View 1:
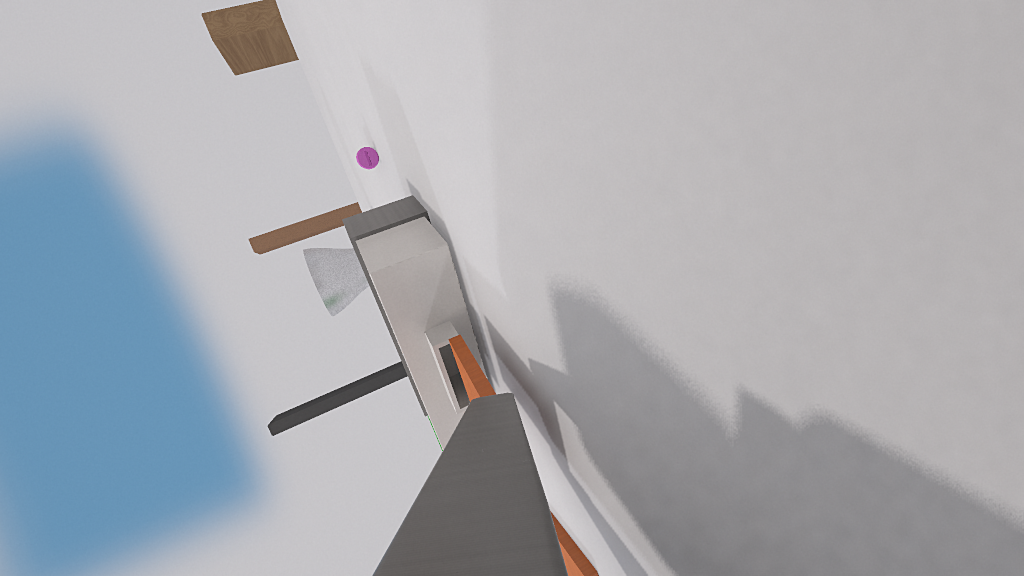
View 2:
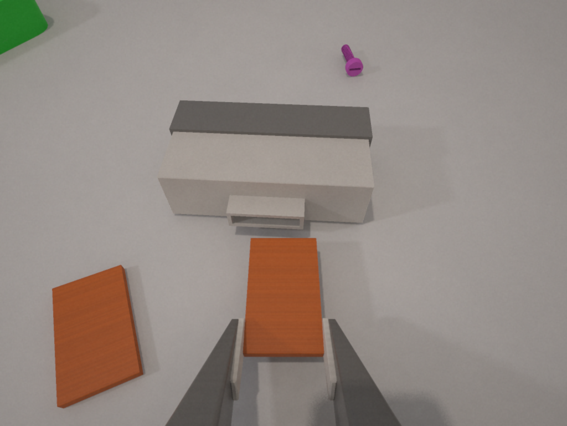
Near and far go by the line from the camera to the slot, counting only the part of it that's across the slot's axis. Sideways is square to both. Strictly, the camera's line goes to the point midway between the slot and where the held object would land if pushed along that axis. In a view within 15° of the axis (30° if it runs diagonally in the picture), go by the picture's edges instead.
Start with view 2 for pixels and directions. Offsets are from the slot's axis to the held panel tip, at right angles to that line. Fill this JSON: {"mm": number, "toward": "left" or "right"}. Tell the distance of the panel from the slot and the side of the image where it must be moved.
{"mm": 8, "toward": "left"}

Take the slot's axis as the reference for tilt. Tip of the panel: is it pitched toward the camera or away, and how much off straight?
Away, 2°

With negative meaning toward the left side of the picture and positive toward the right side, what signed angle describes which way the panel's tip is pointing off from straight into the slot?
-3°

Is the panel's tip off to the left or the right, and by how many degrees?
The left, 3°

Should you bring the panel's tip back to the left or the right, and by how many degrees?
The right, 3°

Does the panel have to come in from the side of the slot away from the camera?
Yes
